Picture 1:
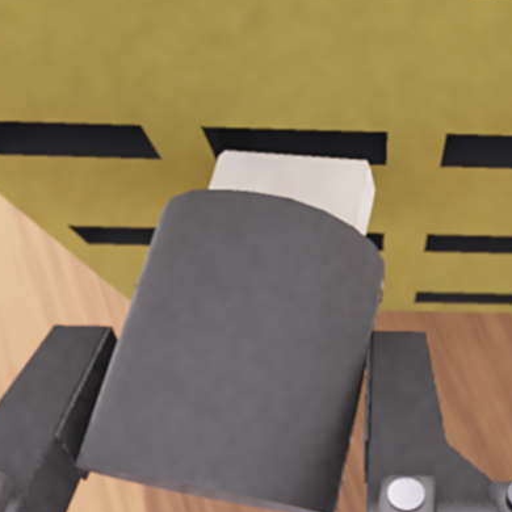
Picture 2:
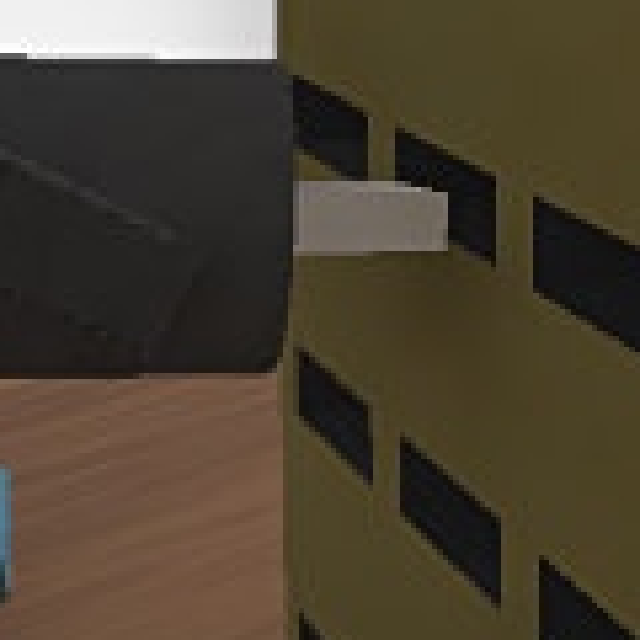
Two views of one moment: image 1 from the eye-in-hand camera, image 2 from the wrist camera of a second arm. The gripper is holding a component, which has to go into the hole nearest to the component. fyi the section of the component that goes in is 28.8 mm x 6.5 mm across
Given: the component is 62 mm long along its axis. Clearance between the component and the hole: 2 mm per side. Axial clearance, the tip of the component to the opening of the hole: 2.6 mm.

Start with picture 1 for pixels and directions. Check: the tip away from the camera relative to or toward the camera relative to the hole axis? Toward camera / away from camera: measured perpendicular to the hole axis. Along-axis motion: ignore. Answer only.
Away

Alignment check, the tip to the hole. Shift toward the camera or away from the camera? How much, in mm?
2 mm toward

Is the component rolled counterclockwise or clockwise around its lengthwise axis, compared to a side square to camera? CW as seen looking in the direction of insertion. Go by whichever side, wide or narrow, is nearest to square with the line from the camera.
Counterclockwise

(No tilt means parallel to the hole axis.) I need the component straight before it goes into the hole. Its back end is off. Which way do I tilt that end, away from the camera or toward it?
Away from the camera.

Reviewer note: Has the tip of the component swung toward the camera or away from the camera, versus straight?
The tip has swung 3° away from the camera.

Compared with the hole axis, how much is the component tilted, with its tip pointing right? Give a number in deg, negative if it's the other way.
10

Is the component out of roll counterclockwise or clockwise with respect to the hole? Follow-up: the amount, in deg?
9° counterclockwise

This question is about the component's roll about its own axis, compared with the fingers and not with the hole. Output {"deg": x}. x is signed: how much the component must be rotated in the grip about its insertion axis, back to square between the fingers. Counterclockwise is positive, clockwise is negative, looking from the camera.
{"deg": -9}

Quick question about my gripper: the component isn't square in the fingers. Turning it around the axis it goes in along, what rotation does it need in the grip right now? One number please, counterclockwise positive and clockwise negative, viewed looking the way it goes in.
-9°

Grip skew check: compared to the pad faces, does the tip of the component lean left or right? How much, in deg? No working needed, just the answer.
10° right
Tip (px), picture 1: (299, 167)
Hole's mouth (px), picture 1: (298, 147)
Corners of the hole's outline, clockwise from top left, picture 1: (200, 126), (387, 131), (386, 165), (216, 161)
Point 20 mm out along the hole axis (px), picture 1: (293, 247)
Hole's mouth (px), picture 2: (442, 192)
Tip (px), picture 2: (422, 215)
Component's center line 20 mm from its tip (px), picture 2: (254, 214)
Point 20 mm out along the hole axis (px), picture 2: (282, 211)
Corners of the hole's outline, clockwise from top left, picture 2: (394, 124), (495, 175), (497, 268), (395, 207)
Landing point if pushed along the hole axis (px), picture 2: (442, 212)
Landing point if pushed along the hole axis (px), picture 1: (299, 154)

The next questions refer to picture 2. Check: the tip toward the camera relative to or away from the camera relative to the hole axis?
Away
